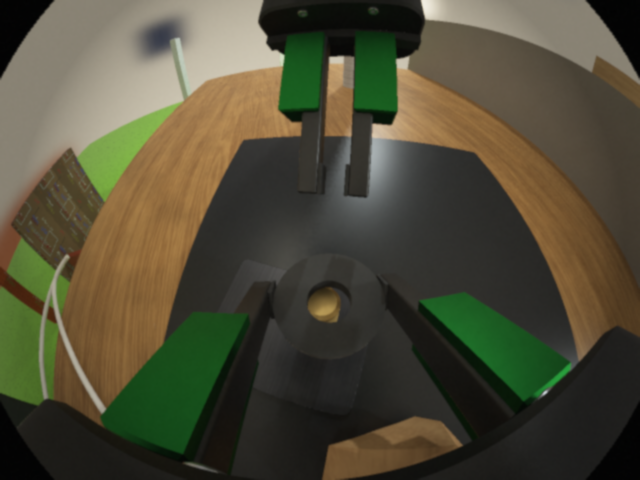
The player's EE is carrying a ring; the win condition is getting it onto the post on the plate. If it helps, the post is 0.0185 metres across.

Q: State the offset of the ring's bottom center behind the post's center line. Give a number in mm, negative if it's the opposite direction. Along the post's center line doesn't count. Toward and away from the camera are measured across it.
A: -4.2
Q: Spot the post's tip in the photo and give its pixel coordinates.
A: (321, 301)
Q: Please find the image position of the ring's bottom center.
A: (329, 306)
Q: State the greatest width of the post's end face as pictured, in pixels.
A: 30
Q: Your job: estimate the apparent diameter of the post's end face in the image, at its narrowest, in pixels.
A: 28
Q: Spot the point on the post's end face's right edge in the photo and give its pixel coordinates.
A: (337, 302)
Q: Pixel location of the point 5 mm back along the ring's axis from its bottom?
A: (329, 302)
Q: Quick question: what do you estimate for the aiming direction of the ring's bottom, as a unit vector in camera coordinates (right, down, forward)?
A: [0.01, 0.61, 0.79]
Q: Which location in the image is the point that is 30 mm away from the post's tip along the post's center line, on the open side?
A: (322, 270)
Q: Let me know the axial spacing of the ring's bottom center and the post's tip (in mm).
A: 4.4
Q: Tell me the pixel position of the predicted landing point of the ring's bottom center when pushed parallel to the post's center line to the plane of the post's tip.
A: (328, 309)
